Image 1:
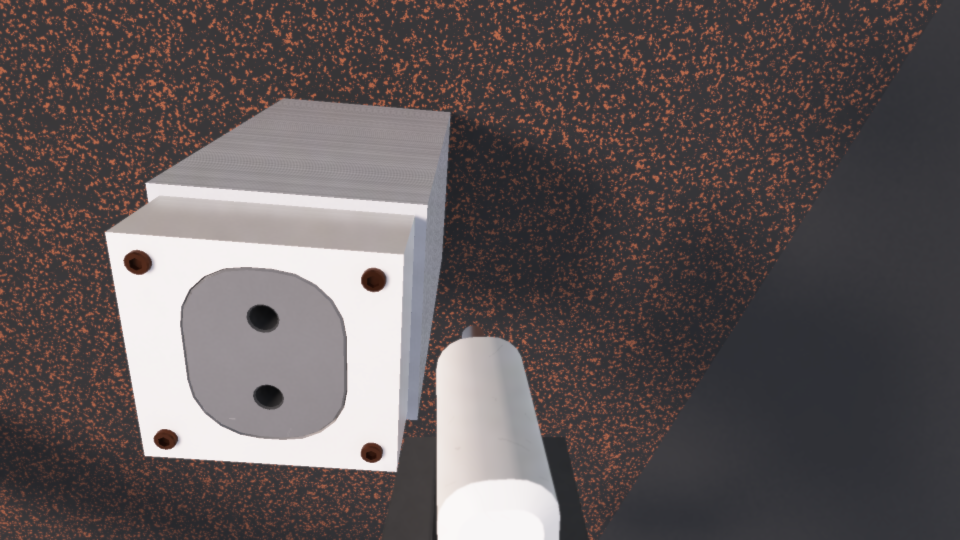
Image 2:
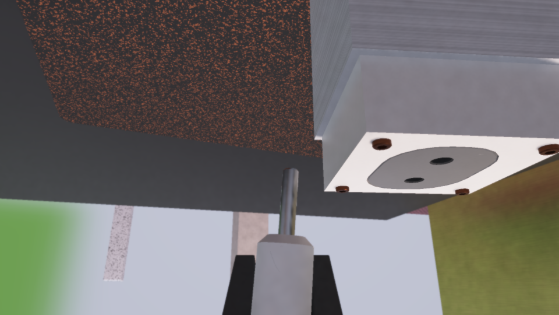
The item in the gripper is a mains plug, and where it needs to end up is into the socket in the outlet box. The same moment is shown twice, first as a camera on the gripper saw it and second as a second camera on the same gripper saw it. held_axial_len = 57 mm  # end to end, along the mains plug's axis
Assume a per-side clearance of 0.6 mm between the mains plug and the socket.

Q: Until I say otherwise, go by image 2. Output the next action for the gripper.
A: Swing the mains plug's tail end 4.7 degrees right, pivoting on its leading end. Turn it 4.7 degrees clockwise, as seen from its tail end. Move the mains plug 41 mm right and 11 mm farther from the camera. Then guide it straight in.
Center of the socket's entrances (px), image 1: [265, 359]
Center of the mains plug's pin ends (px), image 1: [473, 376]
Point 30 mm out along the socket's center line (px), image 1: [207, 461]
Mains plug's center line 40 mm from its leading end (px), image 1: [489, 523]
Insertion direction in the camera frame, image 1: [0.00, -0.42, 0.91]
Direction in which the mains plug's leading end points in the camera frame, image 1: [-0.07, -0.37, 0.93]
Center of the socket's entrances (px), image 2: [426, 171]
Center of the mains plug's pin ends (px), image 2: [290, 177]
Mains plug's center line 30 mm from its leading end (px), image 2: [283, 282]
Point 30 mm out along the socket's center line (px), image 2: [441, 272]
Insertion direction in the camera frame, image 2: [0.00, -0.94, 0.35]
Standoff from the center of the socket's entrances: 3 mm
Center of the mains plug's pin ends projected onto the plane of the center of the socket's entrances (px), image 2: [290, 169]
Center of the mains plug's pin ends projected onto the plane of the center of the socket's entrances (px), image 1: [473, 368]
